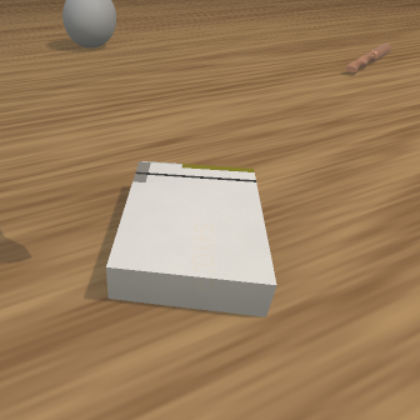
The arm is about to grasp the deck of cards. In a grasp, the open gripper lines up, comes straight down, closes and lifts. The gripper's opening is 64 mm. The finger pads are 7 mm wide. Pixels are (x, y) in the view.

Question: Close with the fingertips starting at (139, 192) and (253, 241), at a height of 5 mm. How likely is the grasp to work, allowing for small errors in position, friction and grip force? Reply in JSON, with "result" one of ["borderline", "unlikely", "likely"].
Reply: {"result": "unlikely"}
